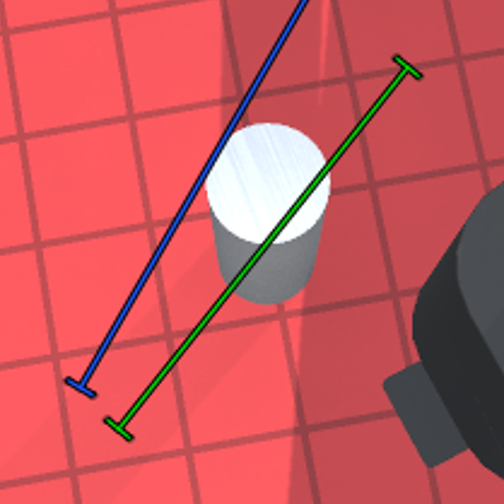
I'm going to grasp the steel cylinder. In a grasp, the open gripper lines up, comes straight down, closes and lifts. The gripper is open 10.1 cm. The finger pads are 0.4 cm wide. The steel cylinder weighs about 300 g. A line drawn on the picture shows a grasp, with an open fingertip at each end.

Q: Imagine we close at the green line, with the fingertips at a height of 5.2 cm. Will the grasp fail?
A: No
